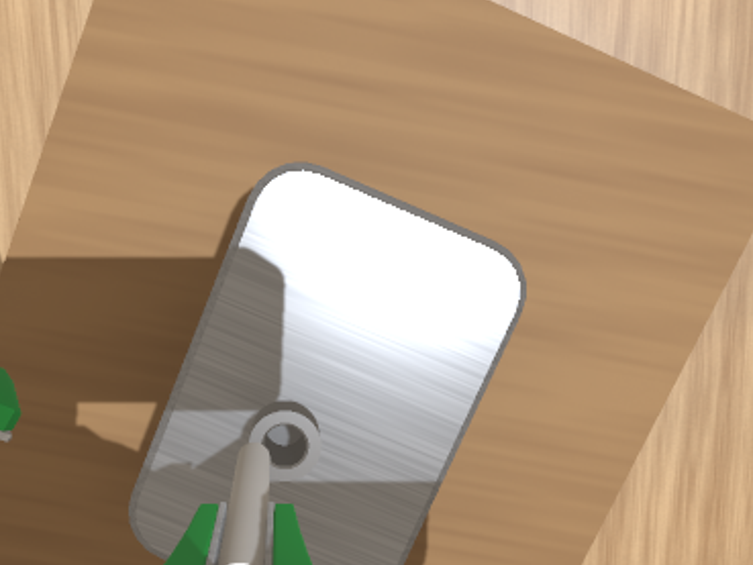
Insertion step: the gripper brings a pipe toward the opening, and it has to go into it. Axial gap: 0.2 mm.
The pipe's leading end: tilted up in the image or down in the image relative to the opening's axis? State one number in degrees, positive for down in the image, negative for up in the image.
0.0

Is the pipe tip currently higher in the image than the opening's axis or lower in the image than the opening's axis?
Lower

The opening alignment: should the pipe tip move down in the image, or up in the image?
Up

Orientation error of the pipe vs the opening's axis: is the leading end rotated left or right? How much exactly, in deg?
Left, 0.2°

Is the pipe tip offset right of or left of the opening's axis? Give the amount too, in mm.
Left, 5.9 mm

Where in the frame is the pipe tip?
(253, 457)

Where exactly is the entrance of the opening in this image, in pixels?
(285, 446)

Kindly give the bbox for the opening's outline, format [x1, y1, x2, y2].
[263, 425, 306, 467]

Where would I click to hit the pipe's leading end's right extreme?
(270, 457)

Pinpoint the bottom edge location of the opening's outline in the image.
(285, 467)

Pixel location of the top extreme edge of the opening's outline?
(285, 425)

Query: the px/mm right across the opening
5.3

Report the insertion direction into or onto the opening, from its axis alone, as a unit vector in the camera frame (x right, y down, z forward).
[0.00, -0.22, 0.98]

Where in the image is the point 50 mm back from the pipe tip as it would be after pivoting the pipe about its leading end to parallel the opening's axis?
(243, 546)

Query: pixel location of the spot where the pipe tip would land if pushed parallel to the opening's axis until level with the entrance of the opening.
(253, 457)
